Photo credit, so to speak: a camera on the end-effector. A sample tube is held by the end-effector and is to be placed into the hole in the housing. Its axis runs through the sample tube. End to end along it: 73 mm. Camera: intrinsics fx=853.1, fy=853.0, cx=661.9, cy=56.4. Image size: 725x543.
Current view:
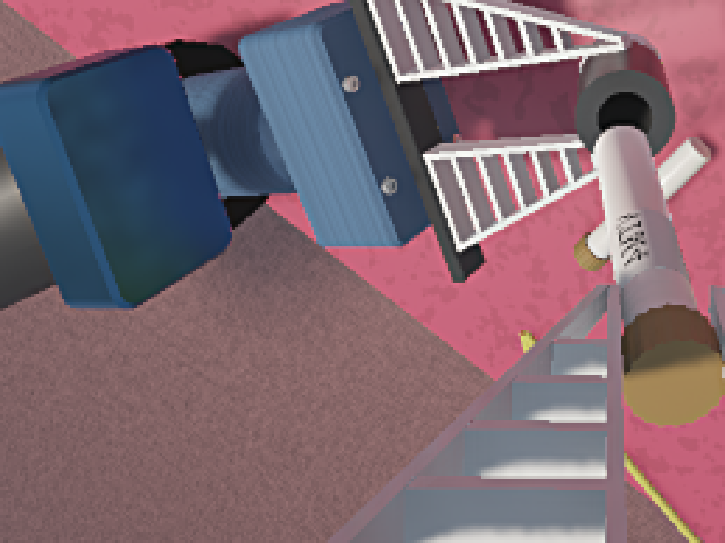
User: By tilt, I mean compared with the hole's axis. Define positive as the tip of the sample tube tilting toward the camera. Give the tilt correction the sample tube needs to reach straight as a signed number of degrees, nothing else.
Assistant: -6
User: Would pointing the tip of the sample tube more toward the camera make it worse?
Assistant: Yes
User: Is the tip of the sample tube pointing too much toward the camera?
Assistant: Yes
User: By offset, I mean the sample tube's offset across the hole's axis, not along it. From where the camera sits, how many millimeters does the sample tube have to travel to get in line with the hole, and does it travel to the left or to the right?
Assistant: 1.2 mm, to the right
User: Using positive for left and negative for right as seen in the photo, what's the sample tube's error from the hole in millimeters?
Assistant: +1.2 mm
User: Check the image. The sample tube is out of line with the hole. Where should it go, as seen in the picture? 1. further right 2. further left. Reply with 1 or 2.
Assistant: 1
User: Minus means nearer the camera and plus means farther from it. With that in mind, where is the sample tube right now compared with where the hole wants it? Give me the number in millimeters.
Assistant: -1.2 mm
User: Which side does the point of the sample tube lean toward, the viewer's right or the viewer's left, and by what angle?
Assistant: The viewer's left, 4°
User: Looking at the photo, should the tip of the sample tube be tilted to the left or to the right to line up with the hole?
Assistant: To the right.
